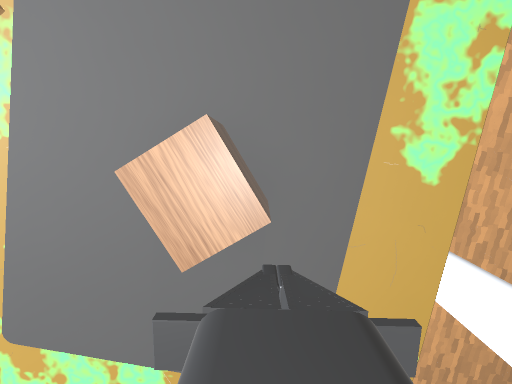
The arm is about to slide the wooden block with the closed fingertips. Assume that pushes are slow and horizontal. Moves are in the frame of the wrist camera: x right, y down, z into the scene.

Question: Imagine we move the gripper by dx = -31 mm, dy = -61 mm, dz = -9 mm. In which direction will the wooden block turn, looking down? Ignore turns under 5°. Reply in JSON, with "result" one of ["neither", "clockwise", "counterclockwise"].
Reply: {"result": "counterclockwise"}

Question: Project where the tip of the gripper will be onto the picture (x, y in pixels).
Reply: [225, 180]

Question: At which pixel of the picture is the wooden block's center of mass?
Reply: [205, 188]
